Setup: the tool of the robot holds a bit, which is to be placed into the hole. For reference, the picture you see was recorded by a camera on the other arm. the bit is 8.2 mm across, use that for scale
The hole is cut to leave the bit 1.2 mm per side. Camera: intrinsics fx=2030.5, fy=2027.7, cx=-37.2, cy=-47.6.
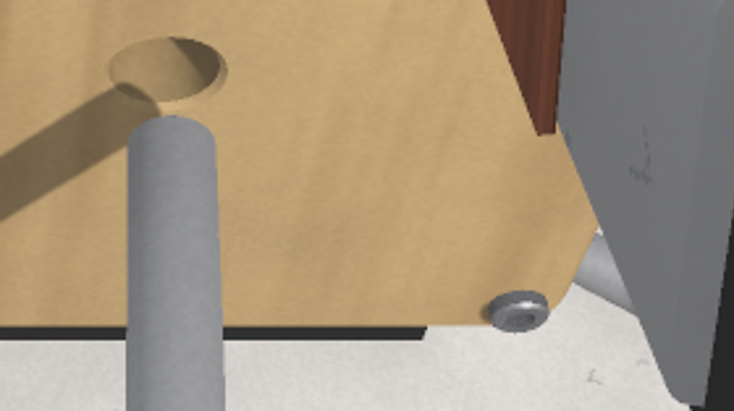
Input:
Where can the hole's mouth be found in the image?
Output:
(164, 75)
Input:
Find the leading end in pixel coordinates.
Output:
(171, 139)
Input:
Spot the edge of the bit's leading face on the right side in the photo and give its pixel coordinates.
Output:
(206, 138)
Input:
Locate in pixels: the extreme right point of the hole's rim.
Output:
(220, 70)
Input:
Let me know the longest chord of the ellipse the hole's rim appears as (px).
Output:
111 px
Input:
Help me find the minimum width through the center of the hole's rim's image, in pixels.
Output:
66 px
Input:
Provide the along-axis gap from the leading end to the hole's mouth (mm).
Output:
7.2 mm
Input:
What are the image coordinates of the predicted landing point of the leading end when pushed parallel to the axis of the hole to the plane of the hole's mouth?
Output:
(165, 78)
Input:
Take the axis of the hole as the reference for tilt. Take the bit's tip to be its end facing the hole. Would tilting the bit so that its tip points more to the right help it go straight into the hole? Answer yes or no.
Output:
no
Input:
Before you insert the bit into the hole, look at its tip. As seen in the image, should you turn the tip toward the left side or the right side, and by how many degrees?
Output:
The left side, 3 degrees
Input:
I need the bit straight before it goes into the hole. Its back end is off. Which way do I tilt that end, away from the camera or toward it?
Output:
Away from the camera.
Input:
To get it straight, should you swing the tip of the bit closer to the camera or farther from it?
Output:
closer
